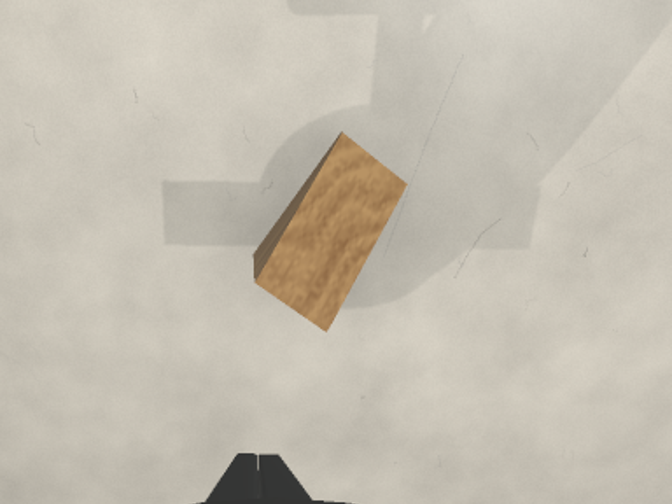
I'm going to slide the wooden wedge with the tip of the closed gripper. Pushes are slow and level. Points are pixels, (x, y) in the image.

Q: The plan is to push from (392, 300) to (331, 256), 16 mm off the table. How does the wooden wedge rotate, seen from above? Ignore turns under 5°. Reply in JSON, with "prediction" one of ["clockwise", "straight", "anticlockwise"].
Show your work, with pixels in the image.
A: In the image, it goes mostly left.
The center of mass is at (318, 244).
The push's line passes through the center of mass.
Pushing left, through the center of mass, slides it with almost no turn.
Answer: {"prediction": "straight"}
